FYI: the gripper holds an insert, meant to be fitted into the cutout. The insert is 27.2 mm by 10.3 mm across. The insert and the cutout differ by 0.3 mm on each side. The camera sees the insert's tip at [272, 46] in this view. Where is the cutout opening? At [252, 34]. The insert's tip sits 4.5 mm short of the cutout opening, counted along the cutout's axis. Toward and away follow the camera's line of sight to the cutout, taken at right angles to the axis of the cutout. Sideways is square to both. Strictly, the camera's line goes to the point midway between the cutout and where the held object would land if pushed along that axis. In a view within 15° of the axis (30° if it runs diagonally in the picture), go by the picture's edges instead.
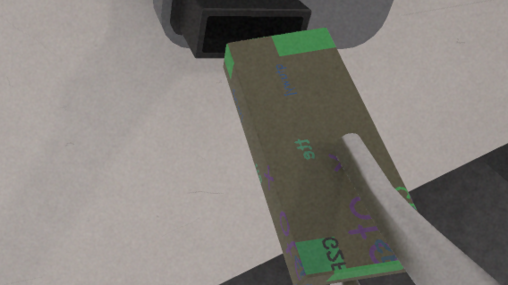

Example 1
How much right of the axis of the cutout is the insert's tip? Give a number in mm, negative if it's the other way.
2.0
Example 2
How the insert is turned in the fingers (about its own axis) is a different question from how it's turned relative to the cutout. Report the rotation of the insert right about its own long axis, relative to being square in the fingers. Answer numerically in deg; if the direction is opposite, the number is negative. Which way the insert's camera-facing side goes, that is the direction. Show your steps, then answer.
Across its tip, its midline runs from [226, 54] to [319, 39]
Square in the fingers, that would run from [227, 50] to [317, 43]
So it's rolled about 8° left
So: -8
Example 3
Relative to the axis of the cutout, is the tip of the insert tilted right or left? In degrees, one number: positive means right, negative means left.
14
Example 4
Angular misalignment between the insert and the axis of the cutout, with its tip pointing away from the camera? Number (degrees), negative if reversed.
-18
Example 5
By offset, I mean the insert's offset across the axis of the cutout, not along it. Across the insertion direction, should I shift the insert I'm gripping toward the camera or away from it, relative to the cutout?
I should shift it toward the camera.
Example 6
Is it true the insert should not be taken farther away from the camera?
Yes
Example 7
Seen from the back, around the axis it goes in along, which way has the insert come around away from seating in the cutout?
Counterclockwise
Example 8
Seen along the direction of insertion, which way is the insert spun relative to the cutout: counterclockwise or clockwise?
It's spun counterclockwise.
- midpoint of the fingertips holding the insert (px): [328, 182]
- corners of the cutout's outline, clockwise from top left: [207, 15], [304, 16], [294, 52], [201, 52]
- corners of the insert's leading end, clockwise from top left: [227, 43], [323, 27], [314, 50], [224, 65]
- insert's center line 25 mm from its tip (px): [302, 120]
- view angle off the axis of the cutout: 31°
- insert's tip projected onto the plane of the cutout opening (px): [266, 40]
